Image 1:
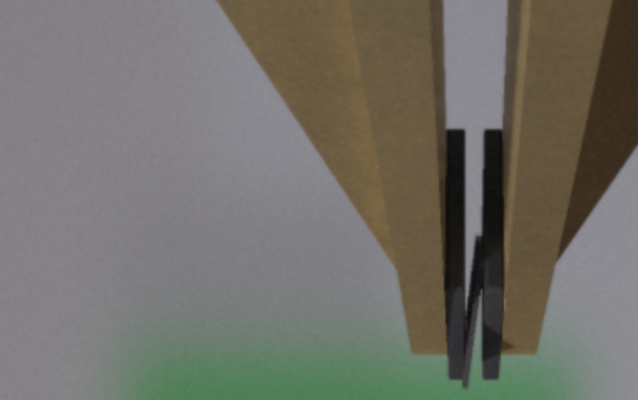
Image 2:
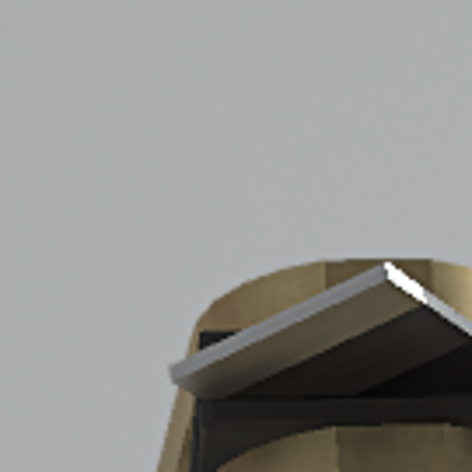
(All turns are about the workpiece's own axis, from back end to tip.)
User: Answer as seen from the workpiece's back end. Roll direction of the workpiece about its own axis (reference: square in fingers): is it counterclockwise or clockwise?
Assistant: clockwise
